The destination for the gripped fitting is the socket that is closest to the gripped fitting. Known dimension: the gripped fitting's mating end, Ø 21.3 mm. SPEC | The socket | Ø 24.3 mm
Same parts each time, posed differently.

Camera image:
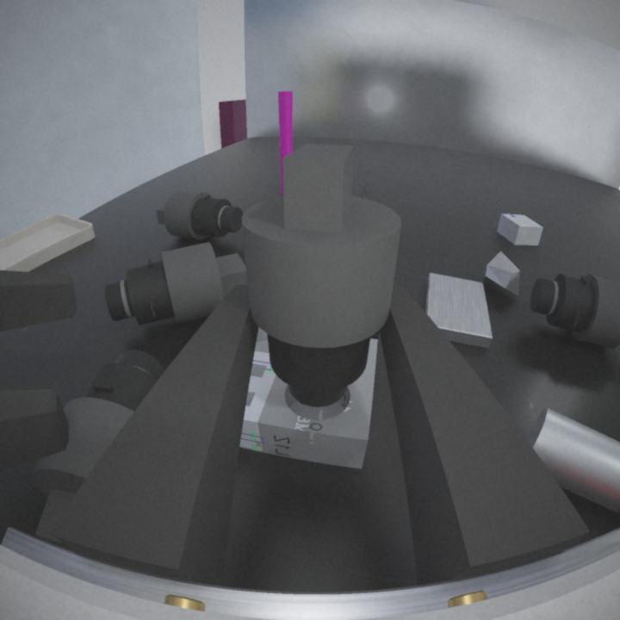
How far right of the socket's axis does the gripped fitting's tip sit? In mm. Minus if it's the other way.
0.0
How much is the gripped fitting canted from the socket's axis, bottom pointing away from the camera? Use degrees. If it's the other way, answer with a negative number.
0
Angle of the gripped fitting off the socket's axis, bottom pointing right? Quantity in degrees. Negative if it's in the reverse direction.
0
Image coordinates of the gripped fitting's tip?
(317, 385)
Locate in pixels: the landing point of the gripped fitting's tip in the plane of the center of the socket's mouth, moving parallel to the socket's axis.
(317, 394)
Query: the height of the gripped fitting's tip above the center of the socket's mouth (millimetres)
4.8 mm

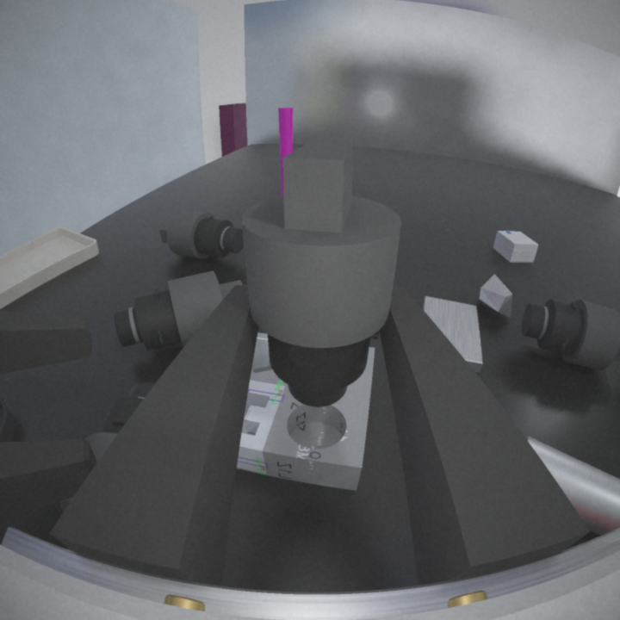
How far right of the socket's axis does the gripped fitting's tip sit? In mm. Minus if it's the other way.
0.0
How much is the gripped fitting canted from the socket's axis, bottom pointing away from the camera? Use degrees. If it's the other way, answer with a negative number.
0
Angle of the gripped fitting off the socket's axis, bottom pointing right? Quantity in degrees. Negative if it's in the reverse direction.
0
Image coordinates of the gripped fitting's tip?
(317, 385)
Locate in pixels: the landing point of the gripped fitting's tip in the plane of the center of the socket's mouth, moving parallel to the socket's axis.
(316, 424)
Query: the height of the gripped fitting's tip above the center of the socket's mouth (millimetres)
23.1 mm

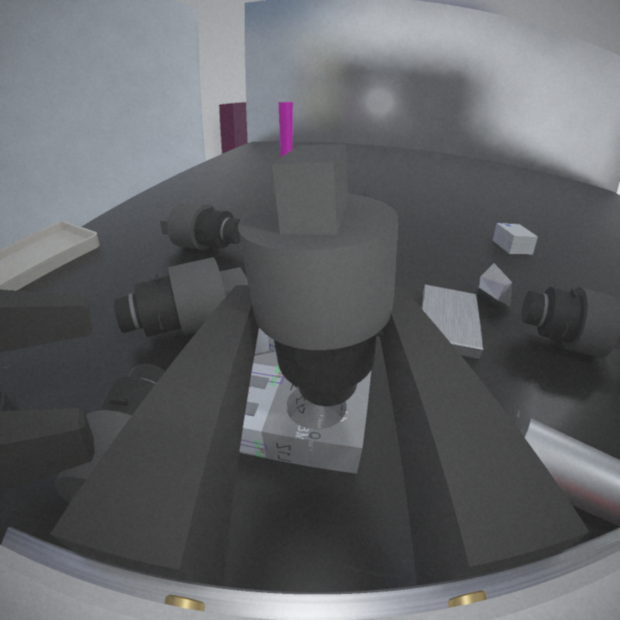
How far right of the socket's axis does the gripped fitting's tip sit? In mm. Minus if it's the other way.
4.0
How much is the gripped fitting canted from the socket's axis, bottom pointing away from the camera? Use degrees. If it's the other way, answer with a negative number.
1
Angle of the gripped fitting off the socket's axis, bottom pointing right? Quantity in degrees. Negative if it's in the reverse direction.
4
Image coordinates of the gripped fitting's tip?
(327, 384)
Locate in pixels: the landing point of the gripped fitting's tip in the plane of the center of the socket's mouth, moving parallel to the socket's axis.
(326, 413)
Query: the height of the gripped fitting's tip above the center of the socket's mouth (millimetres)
16.3 mm

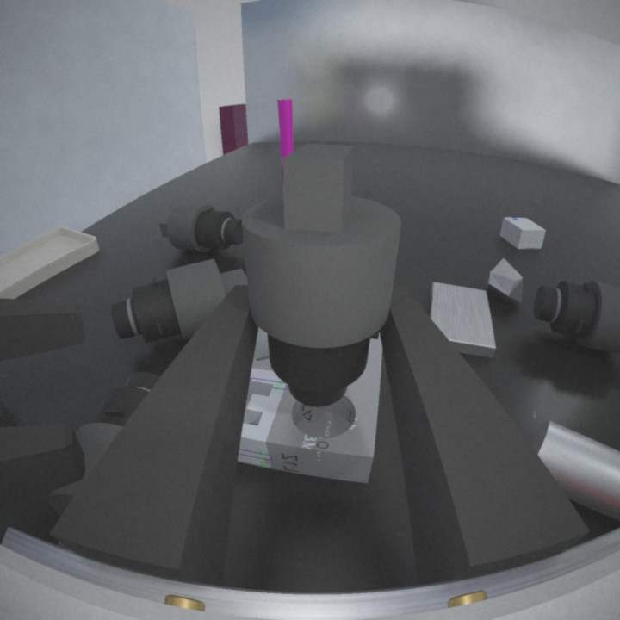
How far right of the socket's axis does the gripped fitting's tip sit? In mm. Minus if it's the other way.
-2.1
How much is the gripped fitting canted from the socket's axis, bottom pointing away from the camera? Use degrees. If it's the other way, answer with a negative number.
0
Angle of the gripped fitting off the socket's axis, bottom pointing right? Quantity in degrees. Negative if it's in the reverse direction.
-2
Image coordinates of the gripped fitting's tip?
(317, 385)
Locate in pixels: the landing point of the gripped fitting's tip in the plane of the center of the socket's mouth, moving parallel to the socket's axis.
(318, 407)
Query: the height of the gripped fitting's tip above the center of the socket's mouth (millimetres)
12.1 mm
